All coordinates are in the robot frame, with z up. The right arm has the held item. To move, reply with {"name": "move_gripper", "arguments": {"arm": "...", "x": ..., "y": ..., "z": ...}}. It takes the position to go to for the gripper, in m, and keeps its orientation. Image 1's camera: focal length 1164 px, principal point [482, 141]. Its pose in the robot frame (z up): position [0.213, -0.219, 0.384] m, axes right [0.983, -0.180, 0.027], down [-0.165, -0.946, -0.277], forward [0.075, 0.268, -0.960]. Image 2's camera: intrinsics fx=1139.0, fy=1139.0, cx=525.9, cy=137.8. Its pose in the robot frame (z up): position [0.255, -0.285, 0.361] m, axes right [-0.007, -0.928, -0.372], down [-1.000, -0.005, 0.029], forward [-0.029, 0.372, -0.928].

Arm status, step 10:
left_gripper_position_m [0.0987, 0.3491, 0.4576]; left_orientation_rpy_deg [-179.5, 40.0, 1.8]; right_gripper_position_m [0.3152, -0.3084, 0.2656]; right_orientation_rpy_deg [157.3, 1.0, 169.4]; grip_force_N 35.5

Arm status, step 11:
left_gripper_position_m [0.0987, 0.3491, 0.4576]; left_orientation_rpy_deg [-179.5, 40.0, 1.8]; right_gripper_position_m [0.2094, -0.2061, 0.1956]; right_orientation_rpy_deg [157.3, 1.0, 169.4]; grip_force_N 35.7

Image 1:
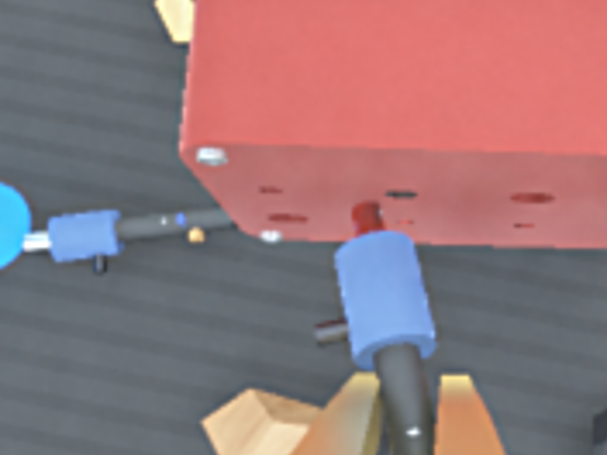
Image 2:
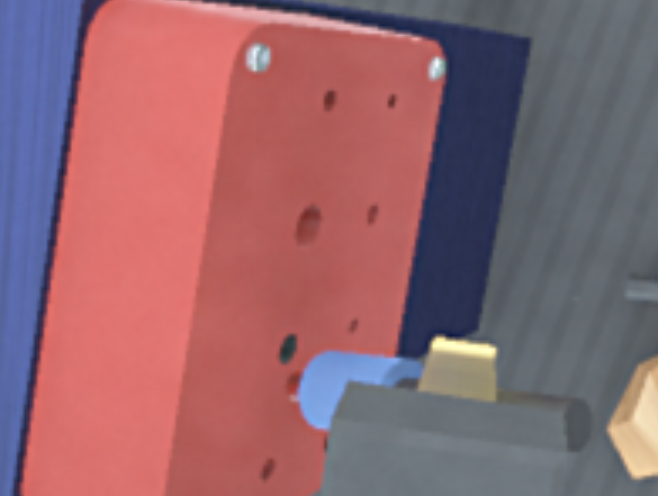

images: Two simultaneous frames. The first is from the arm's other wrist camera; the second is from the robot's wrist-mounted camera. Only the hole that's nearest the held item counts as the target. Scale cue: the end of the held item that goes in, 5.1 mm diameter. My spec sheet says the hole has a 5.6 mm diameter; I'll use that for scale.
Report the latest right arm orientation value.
[157.3, 1.0, 169.4]

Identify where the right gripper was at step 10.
[0.3152, -0.3084, 0.2656]

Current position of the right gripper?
[0.2094, -0.2061, 0.1956]

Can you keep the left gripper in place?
{"name": "move_gripper", "arguments": {"arm": "left", "x": 0.0987, "y": 0.3491, "z": 0.4576}}
